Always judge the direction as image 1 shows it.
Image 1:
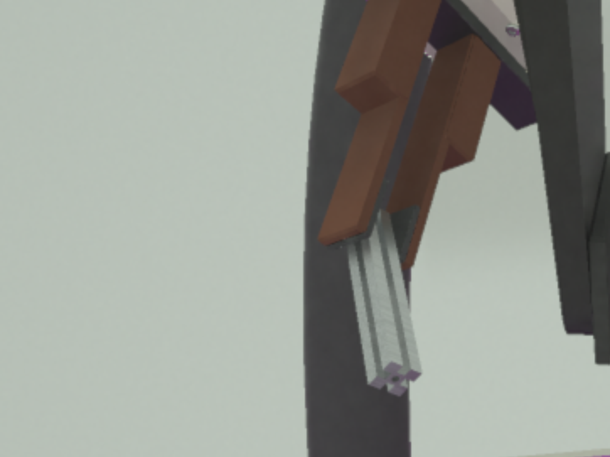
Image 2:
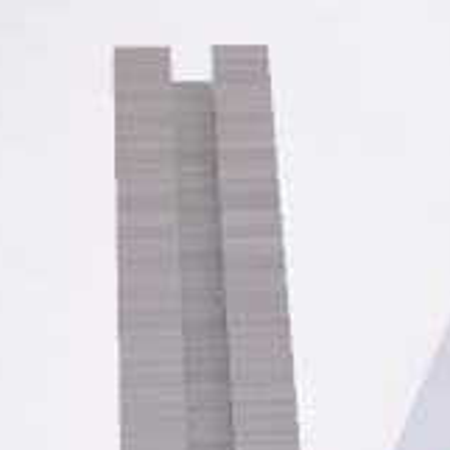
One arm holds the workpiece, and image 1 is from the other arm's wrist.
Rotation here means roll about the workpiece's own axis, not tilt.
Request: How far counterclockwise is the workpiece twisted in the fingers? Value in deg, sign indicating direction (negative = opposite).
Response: 9.1
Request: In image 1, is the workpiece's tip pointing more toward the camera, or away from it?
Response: toward
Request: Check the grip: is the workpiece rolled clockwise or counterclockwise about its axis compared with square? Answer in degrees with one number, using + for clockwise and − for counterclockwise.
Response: -9.1
